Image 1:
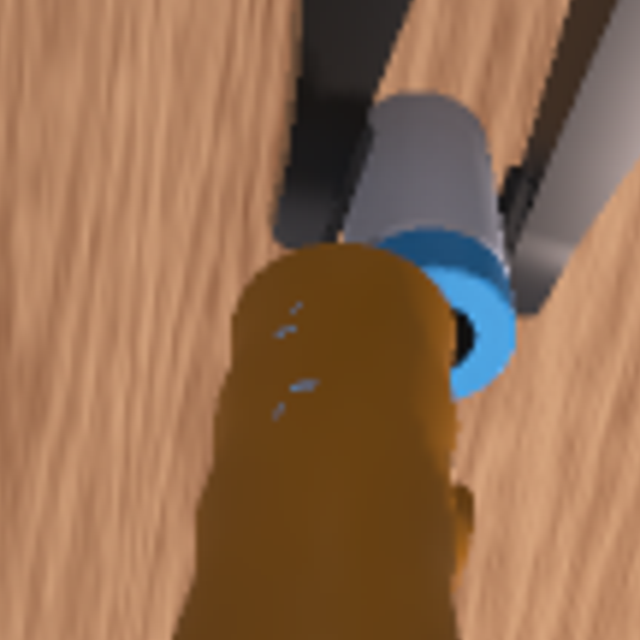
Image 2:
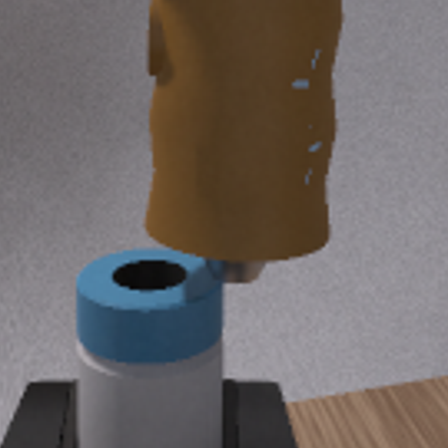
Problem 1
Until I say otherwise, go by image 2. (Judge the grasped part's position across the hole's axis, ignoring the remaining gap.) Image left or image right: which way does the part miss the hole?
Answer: Image right
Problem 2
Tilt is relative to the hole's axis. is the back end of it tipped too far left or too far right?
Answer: right
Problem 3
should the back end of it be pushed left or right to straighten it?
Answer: left
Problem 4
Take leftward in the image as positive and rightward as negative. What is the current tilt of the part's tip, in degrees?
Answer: 2.6°
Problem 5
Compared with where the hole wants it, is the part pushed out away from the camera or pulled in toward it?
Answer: Pulled in
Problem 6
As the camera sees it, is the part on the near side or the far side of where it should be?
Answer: the near side
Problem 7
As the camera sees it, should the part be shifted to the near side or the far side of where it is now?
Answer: the far side
